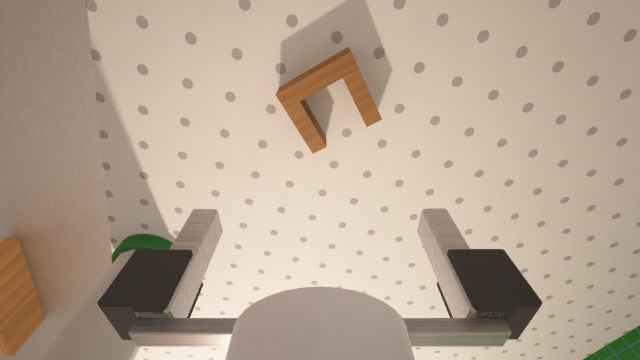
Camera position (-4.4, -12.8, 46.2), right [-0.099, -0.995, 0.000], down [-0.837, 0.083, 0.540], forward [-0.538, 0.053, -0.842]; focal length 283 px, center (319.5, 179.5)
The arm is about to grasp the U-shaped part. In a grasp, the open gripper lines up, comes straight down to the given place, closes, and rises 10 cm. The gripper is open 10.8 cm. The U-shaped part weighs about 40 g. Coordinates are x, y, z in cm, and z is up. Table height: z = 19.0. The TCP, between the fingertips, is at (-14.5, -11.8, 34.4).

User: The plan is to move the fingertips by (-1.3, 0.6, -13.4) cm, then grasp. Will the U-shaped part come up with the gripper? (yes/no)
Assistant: yes

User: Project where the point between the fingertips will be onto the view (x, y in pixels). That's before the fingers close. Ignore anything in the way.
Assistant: (315, 139)

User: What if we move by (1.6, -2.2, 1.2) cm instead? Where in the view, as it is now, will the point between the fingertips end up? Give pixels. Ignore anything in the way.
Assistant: (362, 207)

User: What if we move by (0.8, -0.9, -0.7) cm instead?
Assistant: (334, 200)
